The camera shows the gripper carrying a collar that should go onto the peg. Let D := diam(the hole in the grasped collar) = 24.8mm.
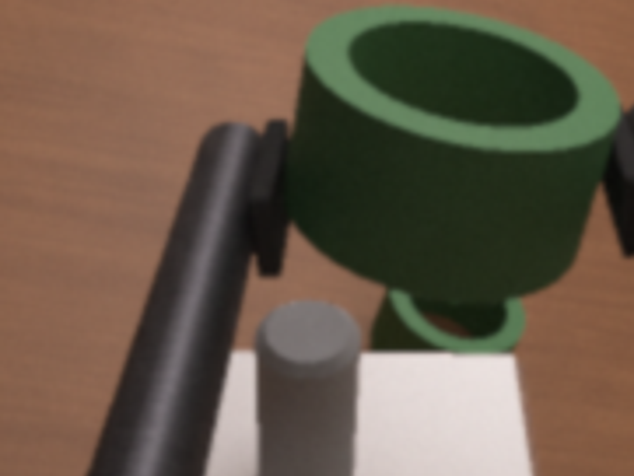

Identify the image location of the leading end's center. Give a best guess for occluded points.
[431, 212]

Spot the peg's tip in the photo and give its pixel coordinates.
[307, 330]

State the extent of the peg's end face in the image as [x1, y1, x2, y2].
[265, 300, 350, 362]

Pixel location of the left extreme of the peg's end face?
[265, 328]

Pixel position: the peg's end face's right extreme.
[350, 332]

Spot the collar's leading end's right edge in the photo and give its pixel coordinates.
[576, 235]

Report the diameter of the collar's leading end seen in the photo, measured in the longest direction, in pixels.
302

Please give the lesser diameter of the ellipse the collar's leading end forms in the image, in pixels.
155

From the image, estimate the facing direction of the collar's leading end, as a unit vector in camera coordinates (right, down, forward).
[-0.18, 0.88, 0.43]

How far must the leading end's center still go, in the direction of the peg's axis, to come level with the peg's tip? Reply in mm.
22.2 mm

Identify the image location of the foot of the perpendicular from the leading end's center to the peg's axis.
[309, 191]

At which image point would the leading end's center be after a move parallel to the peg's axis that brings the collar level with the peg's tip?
[418, 351]

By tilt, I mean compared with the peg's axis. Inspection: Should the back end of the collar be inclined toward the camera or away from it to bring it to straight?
The back end should be inclined 8.5° toward the camera.

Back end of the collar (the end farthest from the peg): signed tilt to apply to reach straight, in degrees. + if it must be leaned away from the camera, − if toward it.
-8.5°

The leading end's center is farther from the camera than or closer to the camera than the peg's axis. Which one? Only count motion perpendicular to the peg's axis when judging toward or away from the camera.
closer

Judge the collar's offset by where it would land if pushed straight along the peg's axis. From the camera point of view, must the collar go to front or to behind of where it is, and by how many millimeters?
To behind, 2.6 mm

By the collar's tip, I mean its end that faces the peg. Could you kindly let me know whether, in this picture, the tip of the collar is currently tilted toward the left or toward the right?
The tip is tilted toward the left.

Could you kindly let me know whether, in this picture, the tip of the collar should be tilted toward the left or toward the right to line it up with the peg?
The tip should be tilted toward the right.
